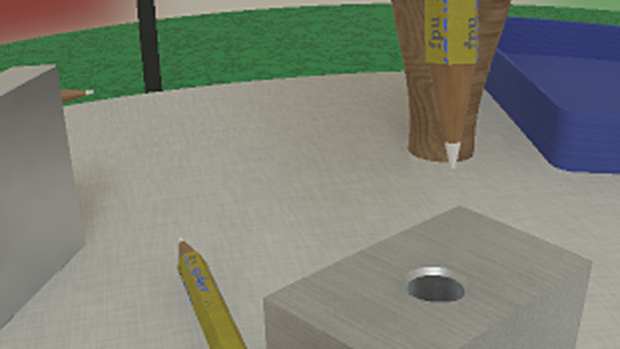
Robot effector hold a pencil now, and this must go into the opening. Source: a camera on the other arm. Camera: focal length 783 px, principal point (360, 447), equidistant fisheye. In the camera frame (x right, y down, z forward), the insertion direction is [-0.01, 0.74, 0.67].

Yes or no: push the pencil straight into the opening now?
No. Tilt the pencil's upper end 4.2 deg right and 6.9 deg towards the camera, pivoting on its leading end. Move the pencil 1 mm left and 7 mm towards the camera. Then guide it straight in.
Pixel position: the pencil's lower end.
(452, 167)
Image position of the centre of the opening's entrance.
(436, 284)
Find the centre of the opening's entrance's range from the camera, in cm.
14.9 cm
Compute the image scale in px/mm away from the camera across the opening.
2.6
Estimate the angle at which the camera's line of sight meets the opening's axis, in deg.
59.9 deg
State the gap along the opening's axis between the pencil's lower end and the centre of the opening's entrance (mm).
21 mm
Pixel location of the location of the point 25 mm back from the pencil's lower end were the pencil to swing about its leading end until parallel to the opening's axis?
(462, 36)
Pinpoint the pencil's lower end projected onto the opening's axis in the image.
(444, 182)
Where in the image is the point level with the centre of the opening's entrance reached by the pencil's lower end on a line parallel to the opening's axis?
(444, 266)
